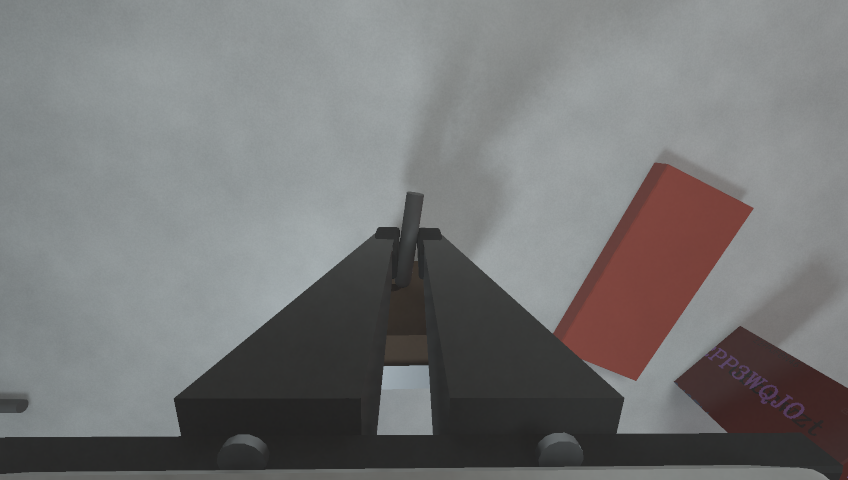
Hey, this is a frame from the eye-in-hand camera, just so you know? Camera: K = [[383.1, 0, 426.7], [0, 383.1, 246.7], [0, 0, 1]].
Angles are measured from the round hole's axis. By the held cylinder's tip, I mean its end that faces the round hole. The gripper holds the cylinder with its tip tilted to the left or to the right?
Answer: The tip is tilted to the left.
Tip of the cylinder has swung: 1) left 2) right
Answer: 1
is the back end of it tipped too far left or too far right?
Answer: right
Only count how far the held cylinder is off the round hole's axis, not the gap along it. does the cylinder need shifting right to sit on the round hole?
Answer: no
